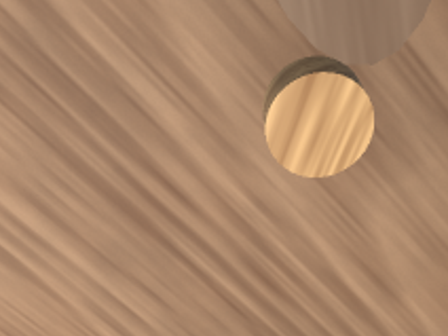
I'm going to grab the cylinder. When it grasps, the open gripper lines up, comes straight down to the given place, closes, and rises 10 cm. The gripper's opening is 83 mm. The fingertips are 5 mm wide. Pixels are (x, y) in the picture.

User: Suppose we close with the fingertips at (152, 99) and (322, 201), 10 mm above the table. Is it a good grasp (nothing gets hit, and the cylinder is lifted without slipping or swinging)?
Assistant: No.
